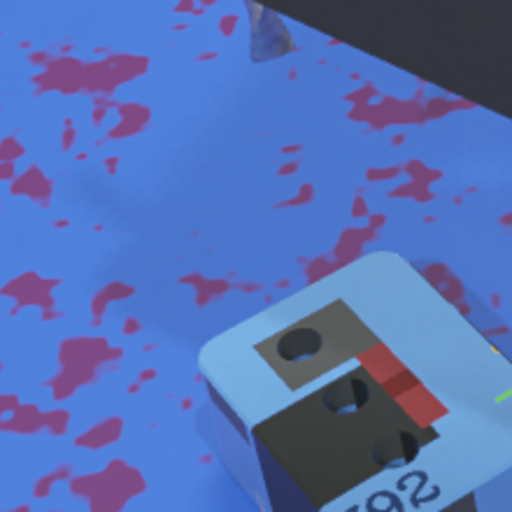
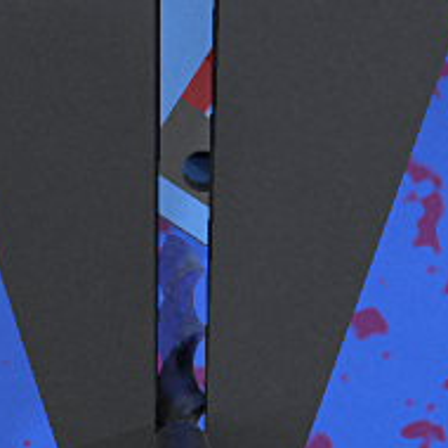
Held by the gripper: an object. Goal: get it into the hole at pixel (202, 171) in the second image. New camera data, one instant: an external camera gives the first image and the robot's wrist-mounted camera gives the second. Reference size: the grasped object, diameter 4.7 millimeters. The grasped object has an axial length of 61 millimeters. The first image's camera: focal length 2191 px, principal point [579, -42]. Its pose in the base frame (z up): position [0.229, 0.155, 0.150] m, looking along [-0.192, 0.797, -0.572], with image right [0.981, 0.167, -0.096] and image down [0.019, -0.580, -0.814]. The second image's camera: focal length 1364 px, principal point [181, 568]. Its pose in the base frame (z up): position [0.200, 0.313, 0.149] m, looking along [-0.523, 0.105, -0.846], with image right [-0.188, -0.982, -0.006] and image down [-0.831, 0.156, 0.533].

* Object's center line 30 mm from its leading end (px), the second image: [181, 420]
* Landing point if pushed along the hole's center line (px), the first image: [336, 335]
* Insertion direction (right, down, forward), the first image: [0.10, 0.81, 0.57]
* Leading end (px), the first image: [273, 53]
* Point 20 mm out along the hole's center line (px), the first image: [268, 211]
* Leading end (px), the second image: [182, 252]
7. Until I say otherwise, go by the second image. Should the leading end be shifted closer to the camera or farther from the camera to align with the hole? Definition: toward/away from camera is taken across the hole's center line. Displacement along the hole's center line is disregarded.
Farther
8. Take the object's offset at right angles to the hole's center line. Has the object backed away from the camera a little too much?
No
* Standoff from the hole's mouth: 40.3 mm
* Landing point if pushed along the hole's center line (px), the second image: [184, 142]
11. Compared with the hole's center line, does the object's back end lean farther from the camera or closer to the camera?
Farther
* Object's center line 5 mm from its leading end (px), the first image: [259, 14]
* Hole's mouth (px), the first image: [299, 344]
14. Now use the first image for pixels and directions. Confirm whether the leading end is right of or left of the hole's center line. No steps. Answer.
Right
